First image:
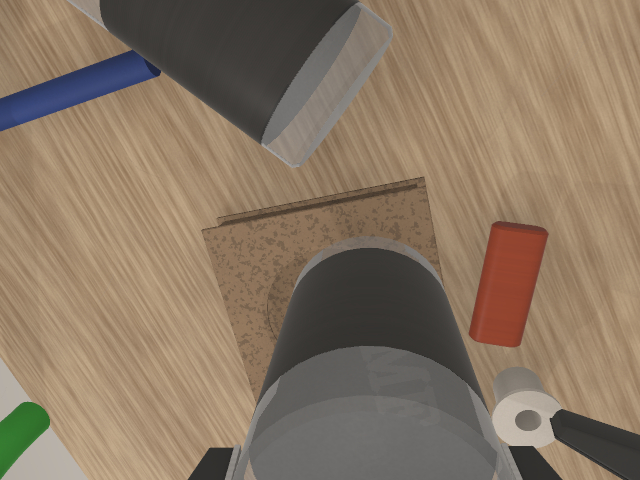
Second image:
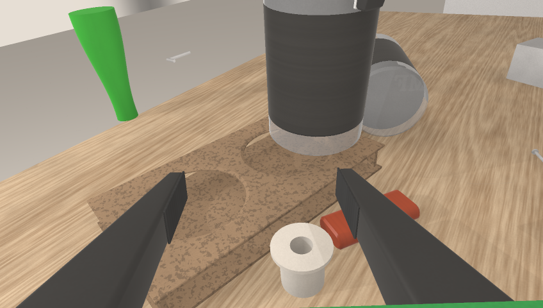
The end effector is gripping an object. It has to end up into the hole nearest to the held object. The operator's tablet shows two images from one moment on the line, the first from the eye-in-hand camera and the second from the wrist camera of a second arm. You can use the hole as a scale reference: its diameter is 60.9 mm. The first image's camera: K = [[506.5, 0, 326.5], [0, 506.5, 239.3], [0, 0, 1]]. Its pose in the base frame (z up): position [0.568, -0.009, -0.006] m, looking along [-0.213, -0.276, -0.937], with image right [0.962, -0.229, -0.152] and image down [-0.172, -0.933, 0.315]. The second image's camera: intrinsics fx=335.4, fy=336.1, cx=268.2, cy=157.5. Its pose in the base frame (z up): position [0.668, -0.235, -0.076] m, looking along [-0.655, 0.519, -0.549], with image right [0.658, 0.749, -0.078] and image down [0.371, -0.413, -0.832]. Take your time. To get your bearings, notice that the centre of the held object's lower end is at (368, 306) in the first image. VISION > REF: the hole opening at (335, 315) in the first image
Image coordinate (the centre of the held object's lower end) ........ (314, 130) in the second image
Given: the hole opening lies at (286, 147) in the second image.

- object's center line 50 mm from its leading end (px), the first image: (369, 382)
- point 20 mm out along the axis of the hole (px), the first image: (328, 339)
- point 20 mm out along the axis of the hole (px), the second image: (285, 122)
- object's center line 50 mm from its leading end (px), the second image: (318, 55)
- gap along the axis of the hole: 0.0163 m
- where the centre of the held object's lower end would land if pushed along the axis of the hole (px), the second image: (314, 151)
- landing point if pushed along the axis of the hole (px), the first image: (371, 289)
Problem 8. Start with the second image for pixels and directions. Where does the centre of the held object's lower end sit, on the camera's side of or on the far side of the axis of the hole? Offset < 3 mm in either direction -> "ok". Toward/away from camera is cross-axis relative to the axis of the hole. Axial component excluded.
camera's side
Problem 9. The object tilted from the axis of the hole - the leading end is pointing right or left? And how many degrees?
left, 2°
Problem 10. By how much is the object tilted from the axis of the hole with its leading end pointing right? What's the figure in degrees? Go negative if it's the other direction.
-2
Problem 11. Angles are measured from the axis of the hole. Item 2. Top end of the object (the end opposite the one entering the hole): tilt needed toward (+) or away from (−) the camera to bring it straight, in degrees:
-4°
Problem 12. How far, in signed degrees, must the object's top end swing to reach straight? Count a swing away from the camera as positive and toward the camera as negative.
+4°
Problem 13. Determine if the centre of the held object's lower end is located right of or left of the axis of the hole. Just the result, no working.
right
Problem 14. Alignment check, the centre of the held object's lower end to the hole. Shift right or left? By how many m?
left, 0.0192 m
